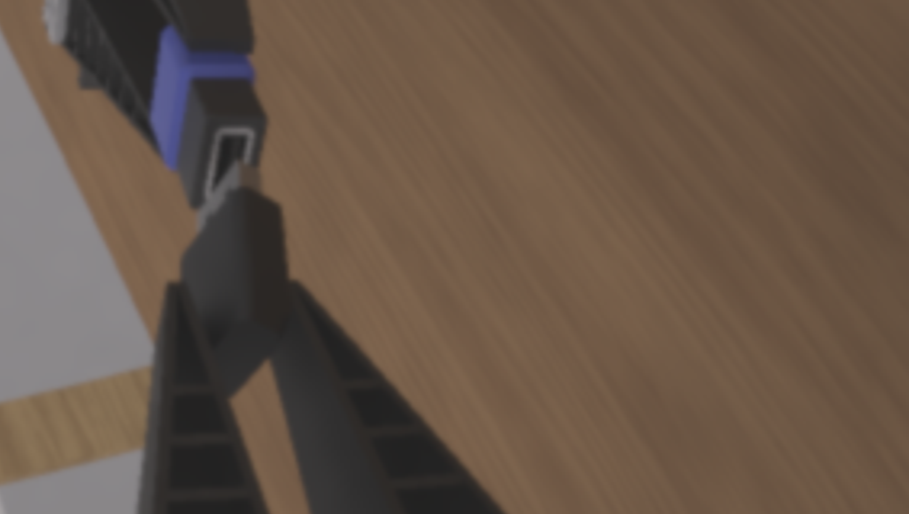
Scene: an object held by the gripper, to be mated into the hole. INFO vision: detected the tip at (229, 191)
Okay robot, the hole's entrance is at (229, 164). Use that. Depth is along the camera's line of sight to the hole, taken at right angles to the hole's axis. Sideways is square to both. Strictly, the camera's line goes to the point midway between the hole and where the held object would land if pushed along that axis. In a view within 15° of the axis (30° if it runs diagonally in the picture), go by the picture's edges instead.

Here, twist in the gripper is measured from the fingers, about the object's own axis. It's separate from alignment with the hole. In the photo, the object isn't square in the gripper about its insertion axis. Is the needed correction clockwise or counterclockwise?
Counterclockwise
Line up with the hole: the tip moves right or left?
right
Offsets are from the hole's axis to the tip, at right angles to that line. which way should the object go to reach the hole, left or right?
right
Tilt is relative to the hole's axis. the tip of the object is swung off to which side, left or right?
right
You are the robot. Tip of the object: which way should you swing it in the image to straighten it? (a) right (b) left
b
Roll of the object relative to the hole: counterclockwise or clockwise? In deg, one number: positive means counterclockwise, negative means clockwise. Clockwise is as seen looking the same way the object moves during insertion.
-24
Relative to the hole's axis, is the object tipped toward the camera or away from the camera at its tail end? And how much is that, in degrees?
6° toward
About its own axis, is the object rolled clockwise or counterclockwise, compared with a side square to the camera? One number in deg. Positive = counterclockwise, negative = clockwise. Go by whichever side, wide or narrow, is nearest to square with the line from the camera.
-36
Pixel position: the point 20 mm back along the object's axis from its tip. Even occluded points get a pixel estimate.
(232, 265)
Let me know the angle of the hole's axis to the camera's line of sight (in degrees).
36
